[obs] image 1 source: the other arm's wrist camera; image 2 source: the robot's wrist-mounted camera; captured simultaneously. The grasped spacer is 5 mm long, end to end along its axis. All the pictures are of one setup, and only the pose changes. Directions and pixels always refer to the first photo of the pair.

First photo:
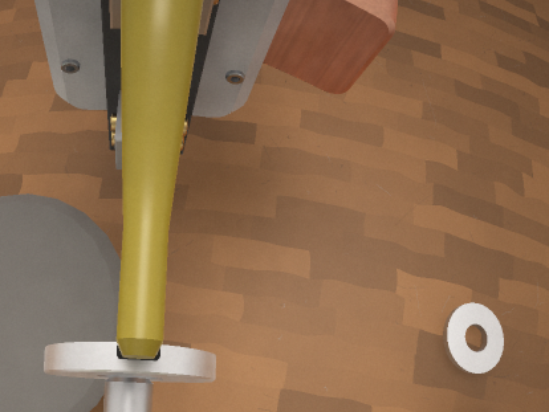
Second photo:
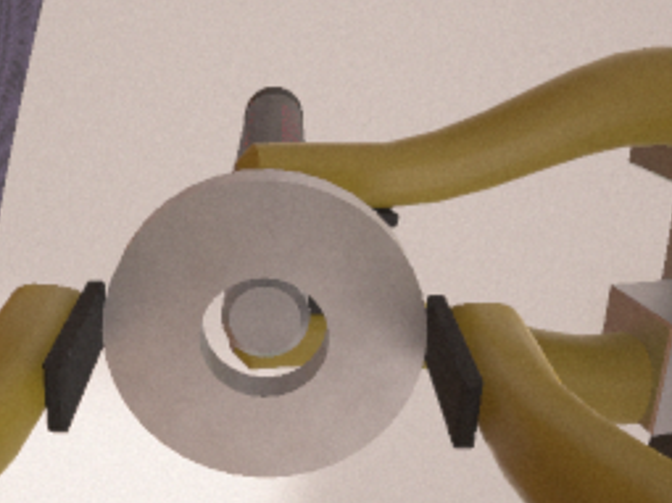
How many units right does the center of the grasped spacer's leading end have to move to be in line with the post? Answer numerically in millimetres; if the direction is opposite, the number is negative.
0.0
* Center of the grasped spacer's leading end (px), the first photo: (129, 377)
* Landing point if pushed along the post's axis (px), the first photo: (129, 378)
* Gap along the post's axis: 0.1 mm

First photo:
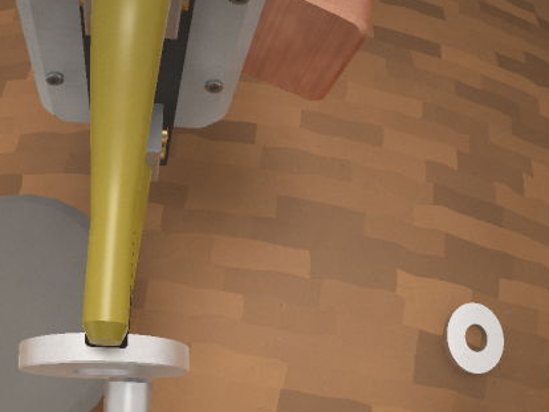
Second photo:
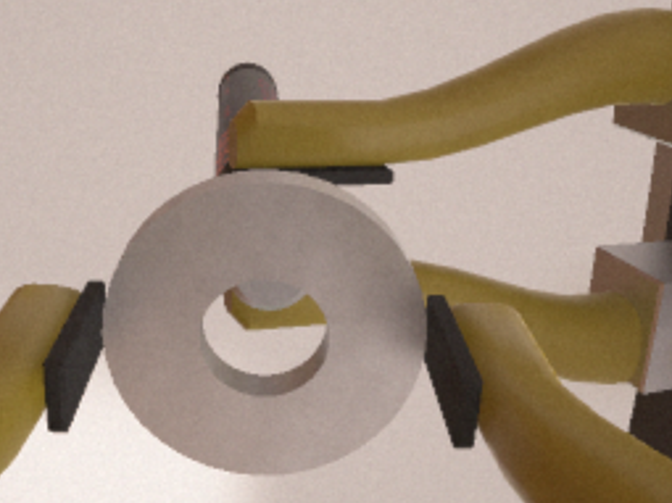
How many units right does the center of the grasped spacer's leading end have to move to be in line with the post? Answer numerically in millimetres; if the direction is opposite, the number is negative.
+4.7
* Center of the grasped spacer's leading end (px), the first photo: (103, 372)
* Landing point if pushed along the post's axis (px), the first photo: (103, 377)
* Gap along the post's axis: 0.9 mm

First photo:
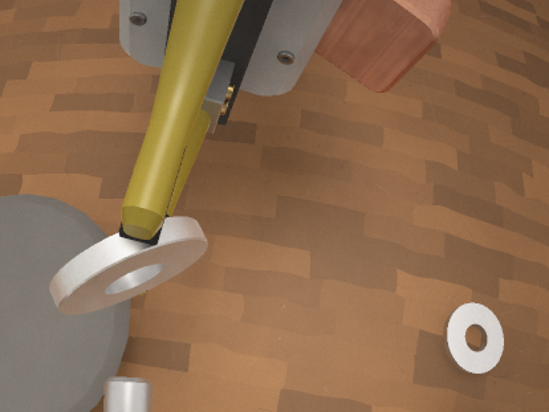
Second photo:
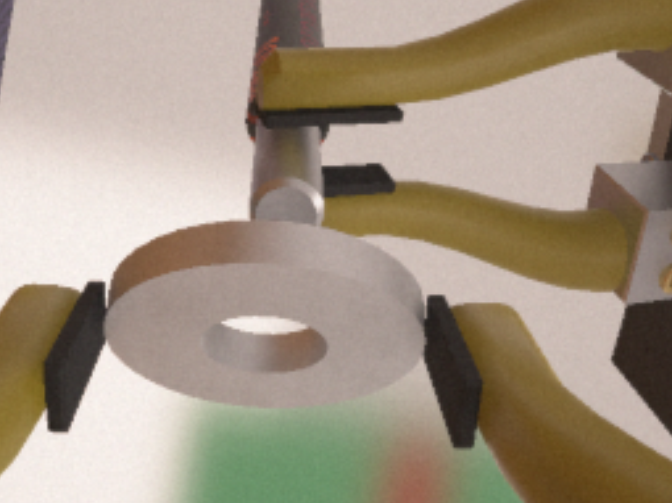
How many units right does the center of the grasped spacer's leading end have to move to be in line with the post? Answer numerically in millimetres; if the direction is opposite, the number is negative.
0.0
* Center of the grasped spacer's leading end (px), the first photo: (134, 279)
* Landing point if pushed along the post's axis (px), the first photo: (129, 378)
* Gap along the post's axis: 18.8 mm

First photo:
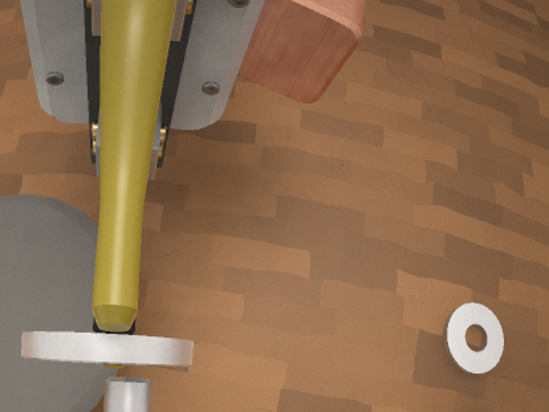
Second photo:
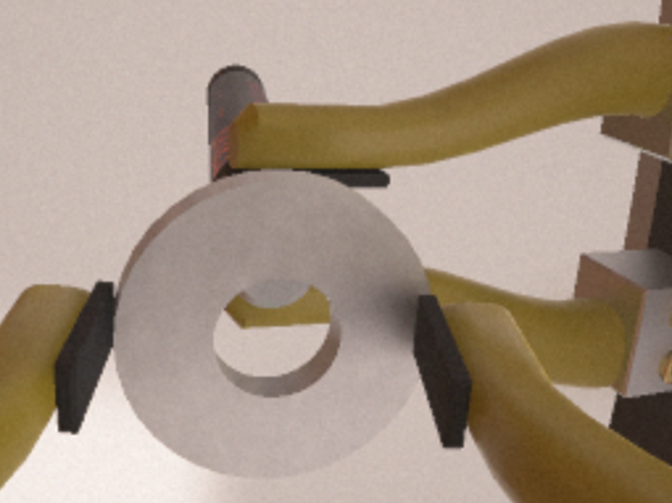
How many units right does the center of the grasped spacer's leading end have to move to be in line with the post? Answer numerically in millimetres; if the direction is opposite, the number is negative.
+4.3
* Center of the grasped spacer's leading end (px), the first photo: (106, 361)
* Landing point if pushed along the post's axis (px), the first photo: (105, 377)
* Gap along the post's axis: 2.9 mm

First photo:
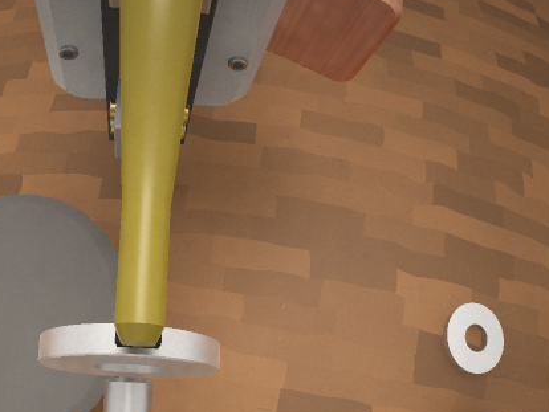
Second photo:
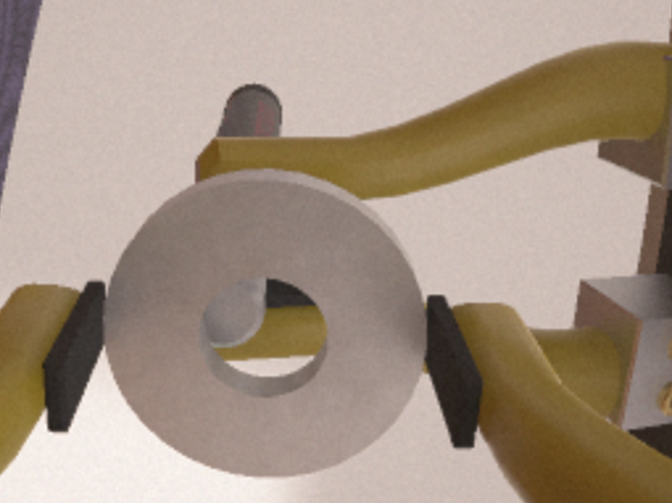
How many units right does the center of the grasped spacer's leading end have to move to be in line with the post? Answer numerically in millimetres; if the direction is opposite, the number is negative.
+0.2
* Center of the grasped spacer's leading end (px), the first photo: (128, 368)
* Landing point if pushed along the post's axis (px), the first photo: (128, 376)
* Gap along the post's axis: 1.4 mm

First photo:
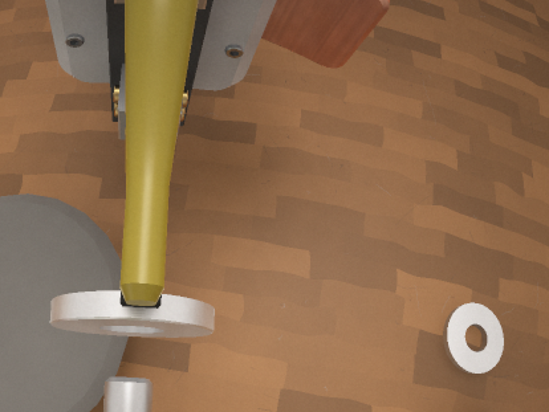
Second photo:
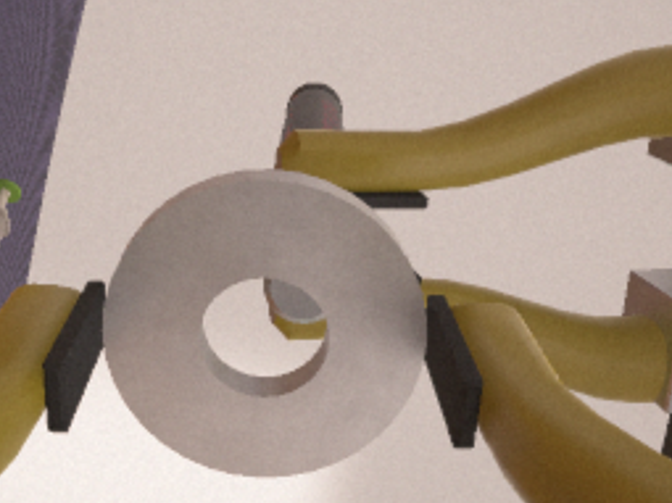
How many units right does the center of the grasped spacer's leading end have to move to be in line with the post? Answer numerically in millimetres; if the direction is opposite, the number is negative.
0.0
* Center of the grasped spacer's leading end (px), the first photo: (131, 329)
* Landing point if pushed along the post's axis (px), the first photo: (129, 379)
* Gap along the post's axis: 9.4 mm
